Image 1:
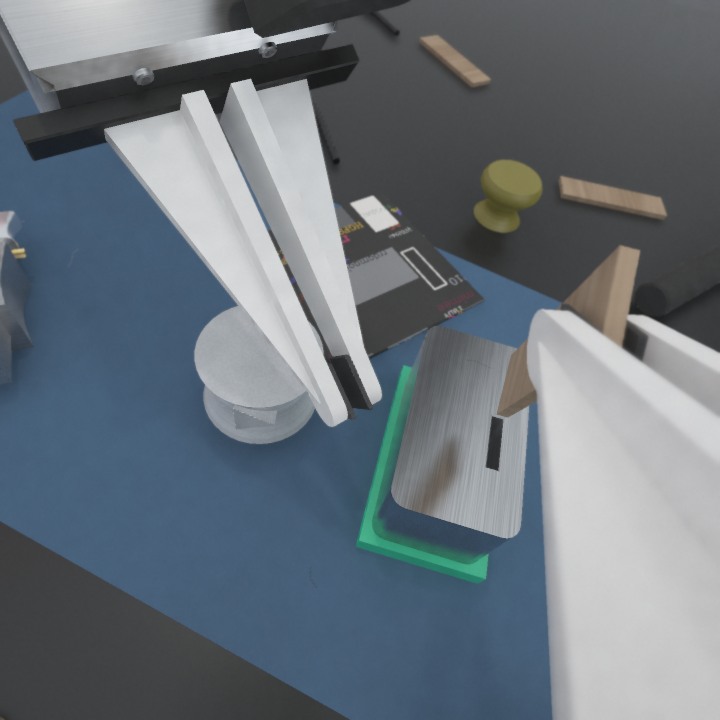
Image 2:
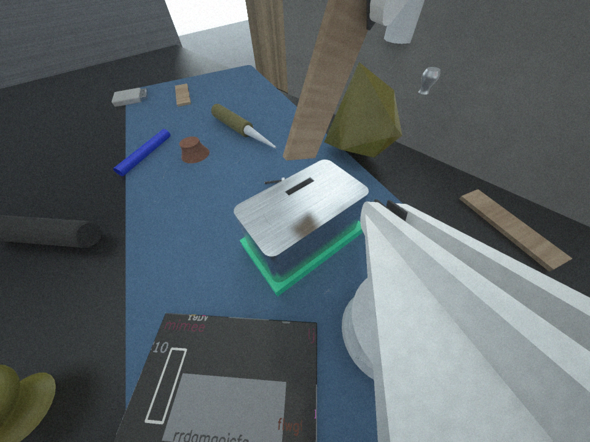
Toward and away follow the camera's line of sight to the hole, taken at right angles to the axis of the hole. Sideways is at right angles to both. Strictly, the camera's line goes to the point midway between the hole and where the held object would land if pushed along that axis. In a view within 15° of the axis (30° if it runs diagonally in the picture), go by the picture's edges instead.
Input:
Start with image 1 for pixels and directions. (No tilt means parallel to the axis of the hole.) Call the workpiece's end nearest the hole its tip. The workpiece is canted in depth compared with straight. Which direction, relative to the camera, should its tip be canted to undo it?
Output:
Toward the camera

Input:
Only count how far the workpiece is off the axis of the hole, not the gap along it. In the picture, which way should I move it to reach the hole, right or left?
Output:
right

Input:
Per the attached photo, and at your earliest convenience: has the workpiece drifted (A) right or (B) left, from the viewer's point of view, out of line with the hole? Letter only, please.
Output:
B

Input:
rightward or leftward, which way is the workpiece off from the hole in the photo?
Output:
leftward

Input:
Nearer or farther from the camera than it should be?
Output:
farther

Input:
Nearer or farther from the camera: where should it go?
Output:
nearer

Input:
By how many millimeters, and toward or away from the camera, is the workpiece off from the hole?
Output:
1.1 mm away from the camera.

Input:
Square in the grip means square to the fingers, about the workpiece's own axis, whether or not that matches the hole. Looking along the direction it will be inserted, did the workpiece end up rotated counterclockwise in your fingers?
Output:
No
